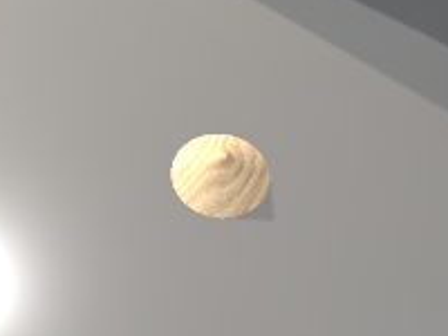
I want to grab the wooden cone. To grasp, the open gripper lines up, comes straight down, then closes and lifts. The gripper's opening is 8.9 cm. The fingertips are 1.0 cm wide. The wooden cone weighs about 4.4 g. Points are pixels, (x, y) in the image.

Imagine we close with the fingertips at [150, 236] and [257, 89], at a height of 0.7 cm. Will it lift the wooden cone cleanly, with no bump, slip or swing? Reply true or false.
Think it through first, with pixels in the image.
Way in: clear.
The fingers overlap it by 0.7 cm from their tips.
They meet a corner or a slope.
That's too steep for friction to hold.
Answer: false
